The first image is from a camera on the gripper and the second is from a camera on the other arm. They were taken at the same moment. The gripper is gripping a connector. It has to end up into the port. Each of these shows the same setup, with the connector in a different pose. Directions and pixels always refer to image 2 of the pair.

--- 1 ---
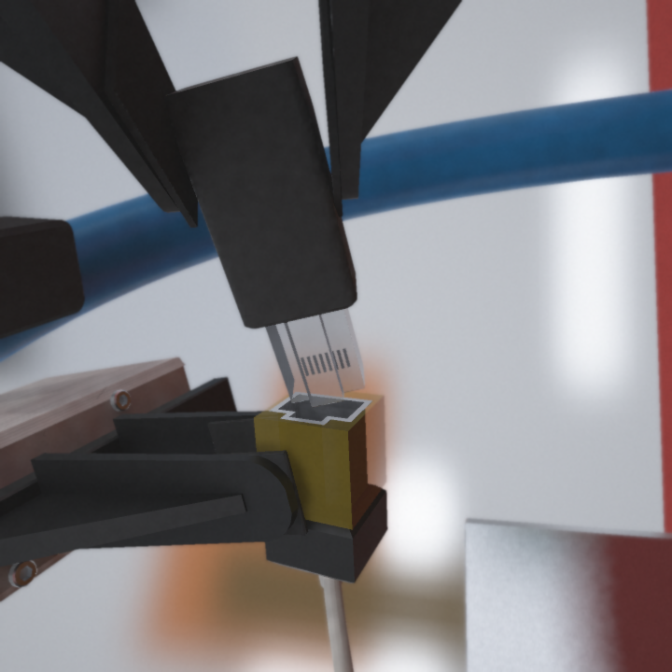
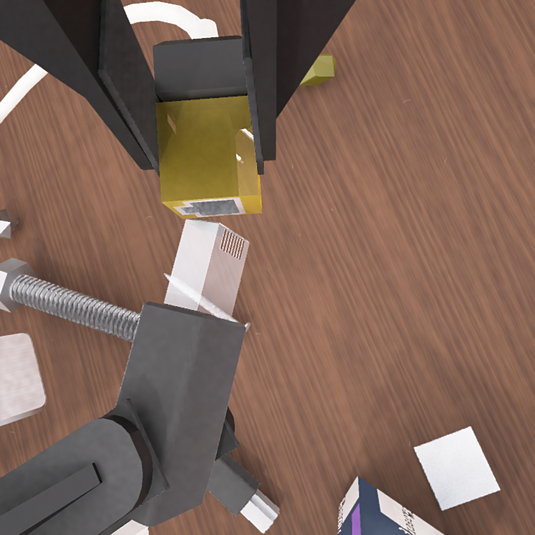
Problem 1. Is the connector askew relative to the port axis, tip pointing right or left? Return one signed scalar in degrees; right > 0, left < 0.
17

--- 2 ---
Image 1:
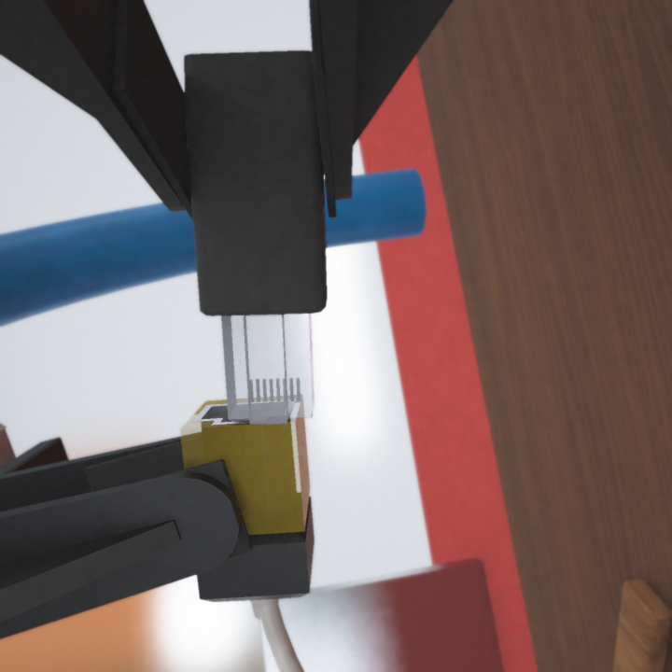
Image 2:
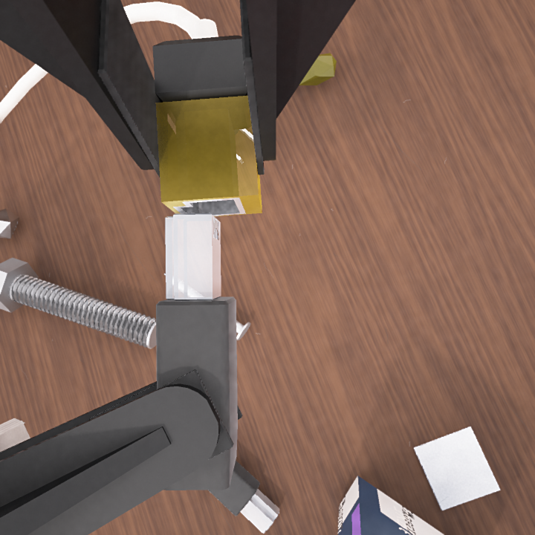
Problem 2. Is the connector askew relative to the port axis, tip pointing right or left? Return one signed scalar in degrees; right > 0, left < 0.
3

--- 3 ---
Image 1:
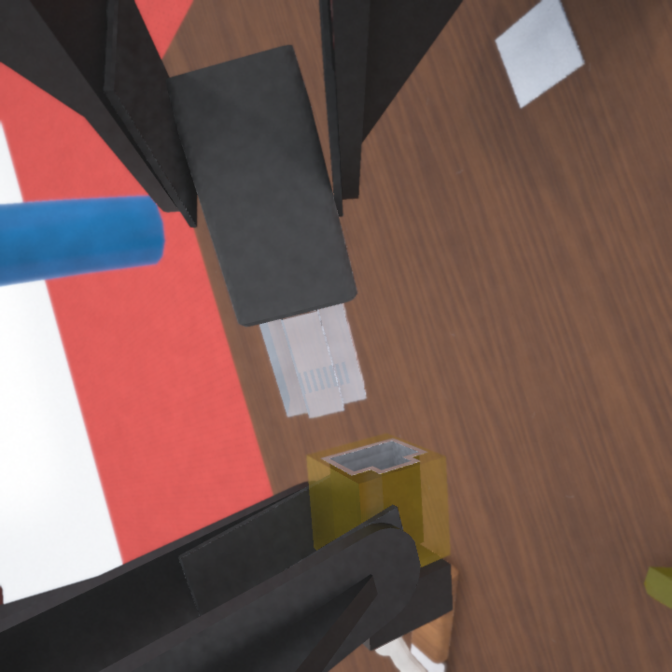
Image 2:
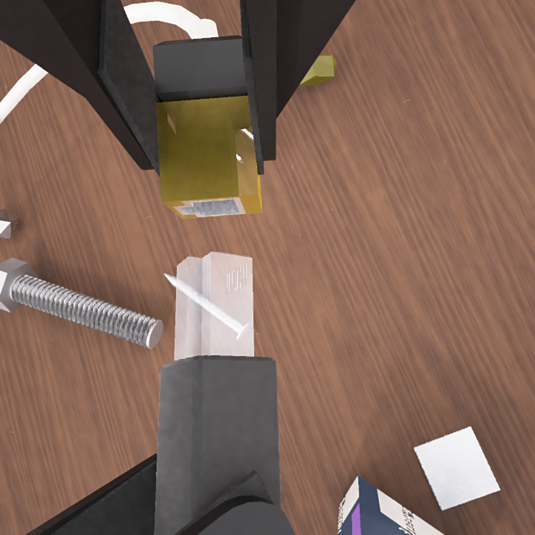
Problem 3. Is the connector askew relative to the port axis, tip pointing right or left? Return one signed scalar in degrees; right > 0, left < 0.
4

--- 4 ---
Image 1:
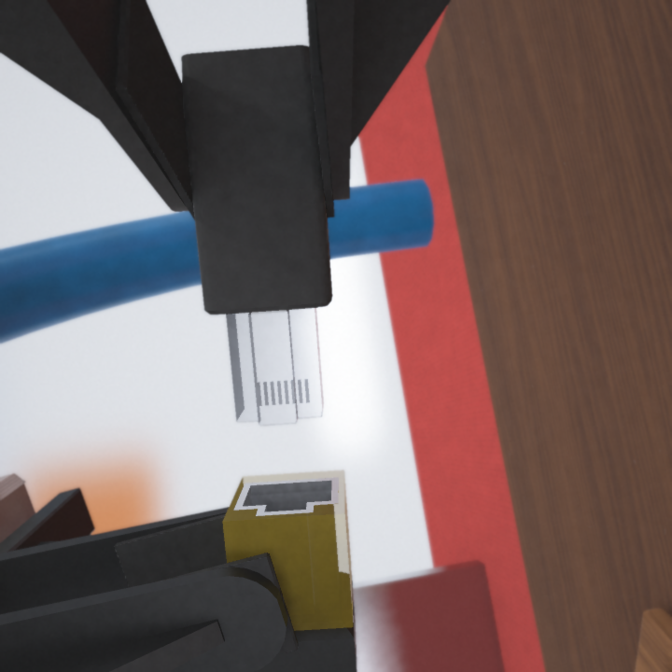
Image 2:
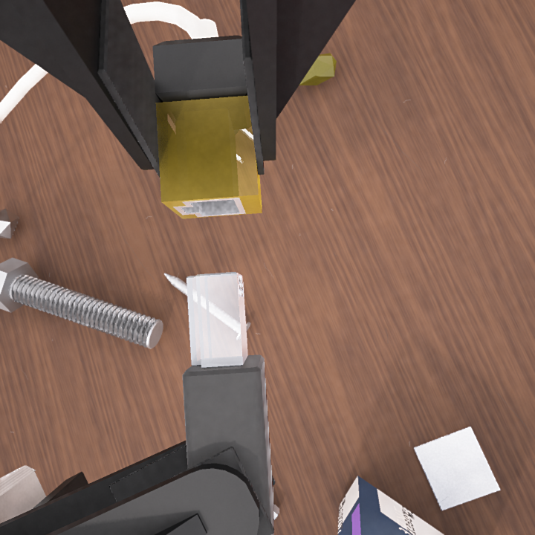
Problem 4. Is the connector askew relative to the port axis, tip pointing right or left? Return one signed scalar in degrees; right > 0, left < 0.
0

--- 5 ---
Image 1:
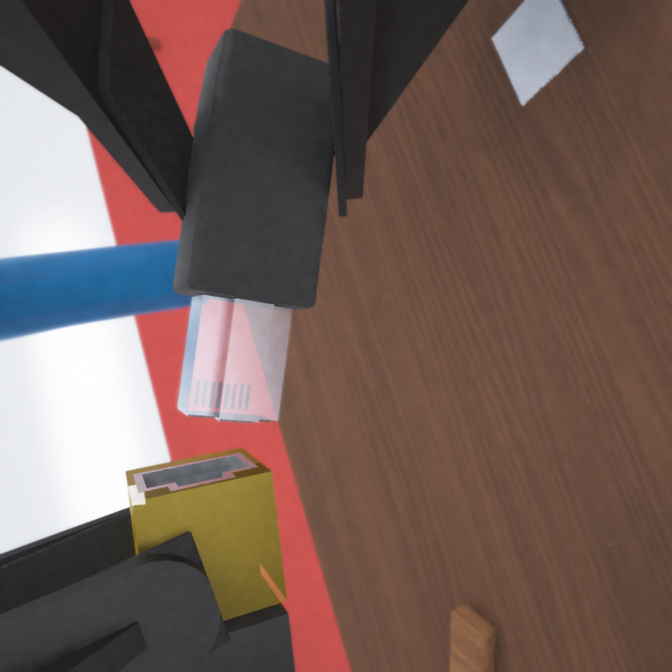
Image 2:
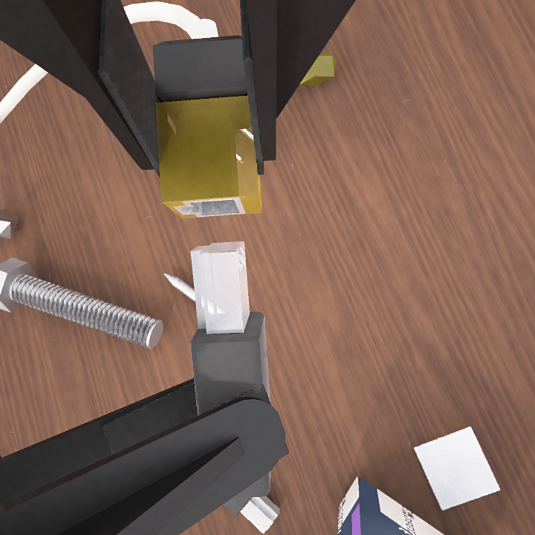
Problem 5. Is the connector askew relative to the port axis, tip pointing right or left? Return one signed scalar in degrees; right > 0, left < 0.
-1
